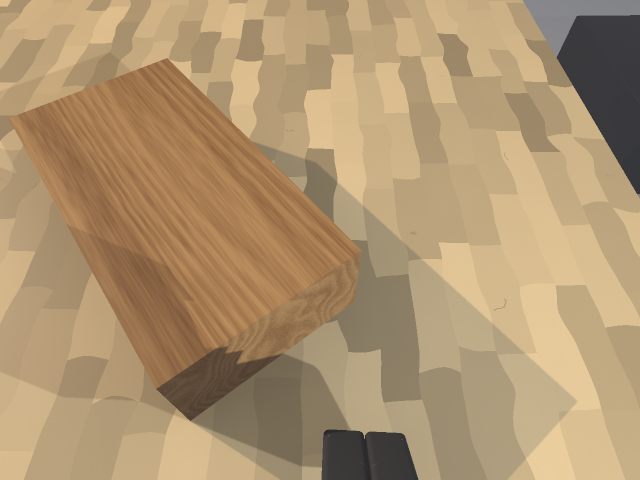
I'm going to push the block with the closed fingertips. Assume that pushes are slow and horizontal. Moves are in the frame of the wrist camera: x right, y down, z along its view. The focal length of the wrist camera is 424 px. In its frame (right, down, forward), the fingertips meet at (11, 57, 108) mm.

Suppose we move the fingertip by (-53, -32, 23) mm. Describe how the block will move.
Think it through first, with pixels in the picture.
The push goes from (363, 462) to (185, 321).
In the picture, it goes mostly left.
The center of mass is at (176, 207). Projected to the push's height, it's at (180, 217).
The push's line passes below the center of mass.
Pushing left, below the center of mass, turns it clockwise.
Answer: It slides, and turns clockwise by about 15° (seen from above).

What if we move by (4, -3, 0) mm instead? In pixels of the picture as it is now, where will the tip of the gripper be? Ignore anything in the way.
(380, 452)
